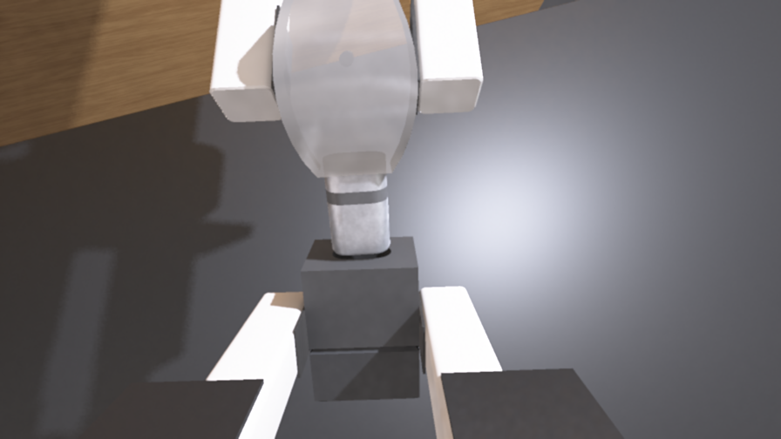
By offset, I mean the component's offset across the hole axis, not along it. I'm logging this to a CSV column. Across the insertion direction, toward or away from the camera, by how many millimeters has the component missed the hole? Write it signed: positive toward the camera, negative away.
2.0
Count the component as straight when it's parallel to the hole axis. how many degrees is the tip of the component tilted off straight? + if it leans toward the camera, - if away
-6°
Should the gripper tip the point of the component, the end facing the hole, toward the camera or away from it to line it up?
Toward the camera
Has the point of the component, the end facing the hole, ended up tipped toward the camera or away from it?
Away from it
